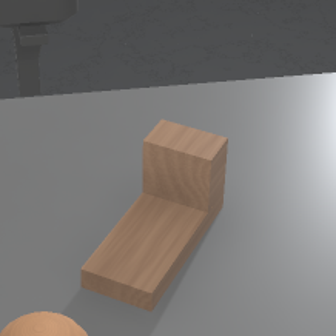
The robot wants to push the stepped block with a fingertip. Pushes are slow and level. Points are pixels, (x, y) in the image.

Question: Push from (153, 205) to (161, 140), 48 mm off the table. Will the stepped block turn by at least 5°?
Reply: Yes.

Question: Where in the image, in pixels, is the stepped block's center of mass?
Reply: (168, 206)
